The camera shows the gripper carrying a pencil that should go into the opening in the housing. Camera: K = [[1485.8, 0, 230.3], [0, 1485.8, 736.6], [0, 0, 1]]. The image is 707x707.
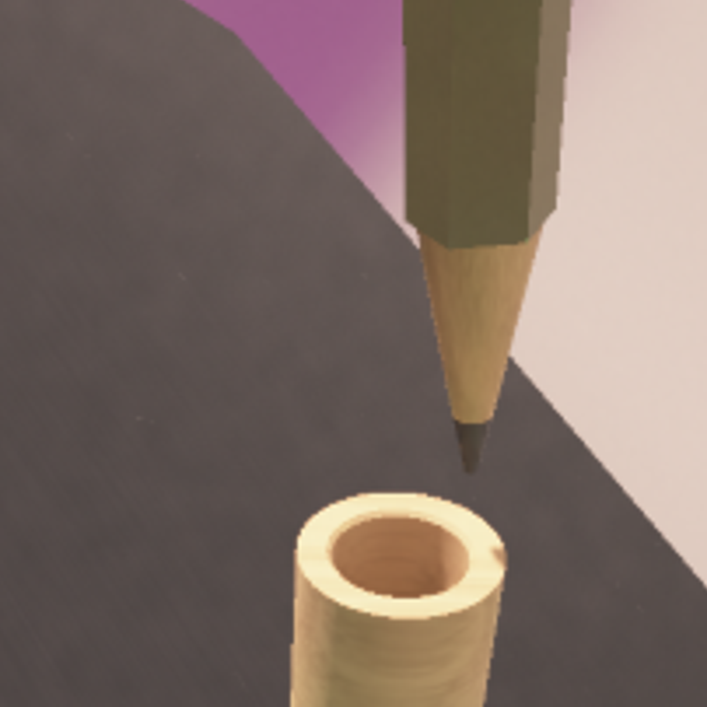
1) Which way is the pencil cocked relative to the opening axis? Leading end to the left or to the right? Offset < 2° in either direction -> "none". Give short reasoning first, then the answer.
Leading end at (470,470)
30 mm back along its center line: (483,104)
If it were straight, that would be at (519,96)
The difference has a component of 35.0 px to the left
At about 14.87 px/mm, that's 35.0 / 14.87 = 2.4 mm
Its rear end leans asin(2.4 / 30) = 5° that way, so its leading end points to the right
Final answer: right

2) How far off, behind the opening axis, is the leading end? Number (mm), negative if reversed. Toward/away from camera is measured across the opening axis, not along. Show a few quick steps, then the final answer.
Leading end at (470,470), opening at (400,552)
Gap along the axis ≈ 6.6 mm
Pushed straight in, it lands at (462,535)
Its miss has a component of 22.6 px away from the viewer
Scale that way ≈ 6.99 px/mm
Offset = 22.6 / 6.99 = 3.2 mm
Final answer: 3.2

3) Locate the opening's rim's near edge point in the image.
(394,594)

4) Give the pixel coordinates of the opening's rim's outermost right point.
(470,559)

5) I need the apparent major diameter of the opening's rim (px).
139

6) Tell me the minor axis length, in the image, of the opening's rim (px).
82

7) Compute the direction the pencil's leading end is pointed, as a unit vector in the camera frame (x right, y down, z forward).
[0.09, 0.70, 0.71]

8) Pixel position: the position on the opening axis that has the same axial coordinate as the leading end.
(407,486)
